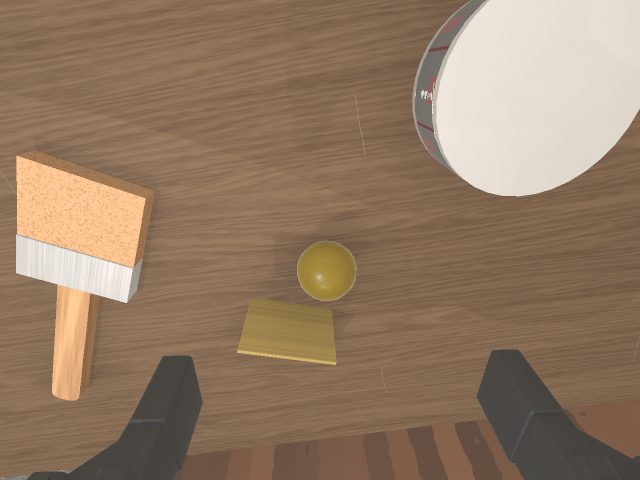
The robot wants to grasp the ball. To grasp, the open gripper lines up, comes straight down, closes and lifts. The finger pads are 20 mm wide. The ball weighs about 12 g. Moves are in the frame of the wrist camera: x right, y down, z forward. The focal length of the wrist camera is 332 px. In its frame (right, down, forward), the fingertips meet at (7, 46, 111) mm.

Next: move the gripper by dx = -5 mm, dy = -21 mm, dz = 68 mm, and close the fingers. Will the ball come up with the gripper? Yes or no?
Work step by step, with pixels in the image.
Open fingertips: (236, 286) and (412, 284)
Their height above the table: 29 mm
Way in: clear.
The fingers overlap it by 5 mm from their tips.
They meet a corner or a slope.
That's too steep for friction to hold.
Answer: No

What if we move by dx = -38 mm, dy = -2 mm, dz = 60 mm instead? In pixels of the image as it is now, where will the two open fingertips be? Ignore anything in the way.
(166, 327) and (351, 324)

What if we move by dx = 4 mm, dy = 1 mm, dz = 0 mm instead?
(210, 384) and (494, 378)

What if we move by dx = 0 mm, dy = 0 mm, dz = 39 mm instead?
(230, 343) and (440, 339)
